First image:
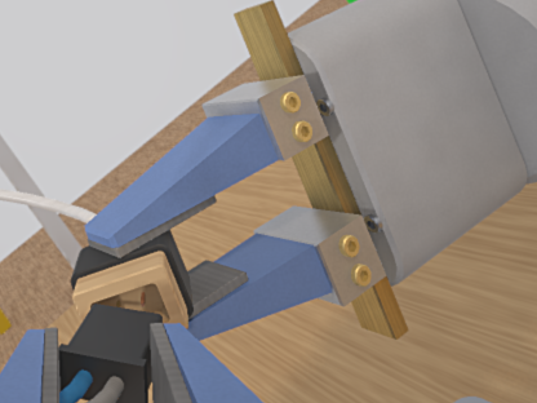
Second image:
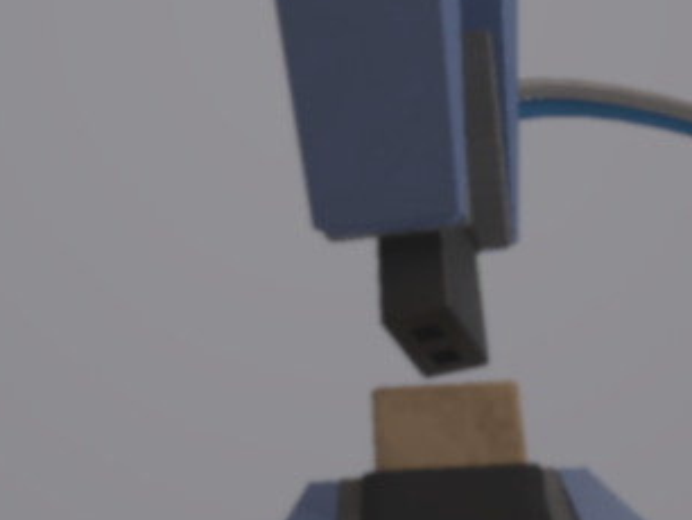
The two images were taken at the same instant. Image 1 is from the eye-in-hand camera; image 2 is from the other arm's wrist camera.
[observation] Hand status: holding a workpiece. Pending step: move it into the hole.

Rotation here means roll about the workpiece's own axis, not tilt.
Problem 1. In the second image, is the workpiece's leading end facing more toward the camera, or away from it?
toward

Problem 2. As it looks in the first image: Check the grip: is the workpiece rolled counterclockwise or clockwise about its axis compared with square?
counterclockwise

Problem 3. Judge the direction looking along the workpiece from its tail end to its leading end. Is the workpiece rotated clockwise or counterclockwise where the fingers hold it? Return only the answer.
counterclockwise
